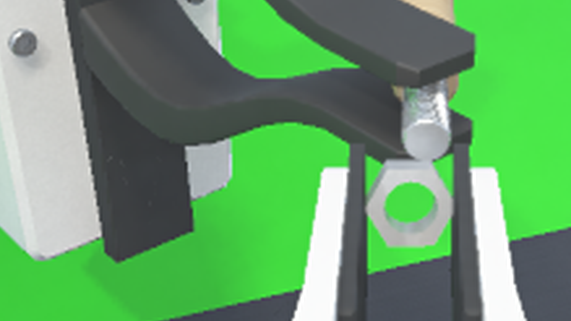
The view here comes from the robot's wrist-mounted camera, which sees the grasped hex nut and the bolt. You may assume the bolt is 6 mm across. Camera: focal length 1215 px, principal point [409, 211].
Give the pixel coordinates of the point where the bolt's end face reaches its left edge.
[403, 141]
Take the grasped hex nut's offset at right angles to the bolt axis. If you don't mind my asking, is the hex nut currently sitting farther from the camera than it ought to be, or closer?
farther
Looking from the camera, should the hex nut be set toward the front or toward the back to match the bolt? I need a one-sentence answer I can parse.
It should be set toward the front.
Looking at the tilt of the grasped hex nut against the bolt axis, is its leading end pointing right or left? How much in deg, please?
left, 4 degrees
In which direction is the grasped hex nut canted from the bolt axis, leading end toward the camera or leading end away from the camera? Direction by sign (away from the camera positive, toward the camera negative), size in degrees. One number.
+17
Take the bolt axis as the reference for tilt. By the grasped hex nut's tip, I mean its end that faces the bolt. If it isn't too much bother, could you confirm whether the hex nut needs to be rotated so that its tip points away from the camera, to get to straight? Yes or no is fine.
No
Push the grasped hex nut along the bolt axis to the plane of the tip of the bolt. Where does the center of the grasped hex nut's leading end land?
[408, 190]
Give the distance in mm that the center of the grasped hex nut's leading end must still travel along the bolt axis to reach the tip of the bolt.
1.7 mm
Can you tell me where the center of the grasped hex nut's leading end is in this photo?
[408, 197]
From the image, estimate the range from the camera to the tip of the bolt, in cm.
14.9 cm
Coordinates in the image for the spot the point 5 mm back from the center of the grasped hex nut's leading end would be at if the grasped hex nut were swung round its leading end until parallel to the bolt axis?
[408, 219]
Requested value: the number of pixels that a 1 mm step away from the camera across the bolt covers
7.1
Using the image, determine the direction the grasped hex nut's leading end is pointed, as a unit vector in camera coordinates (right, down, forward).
[-0.06, -0.26, 0.96]
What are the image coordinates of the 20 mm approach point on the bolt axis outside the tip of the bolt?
[429, 231]
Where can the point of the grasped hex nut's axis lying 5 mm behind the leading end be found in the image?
[410, 207]
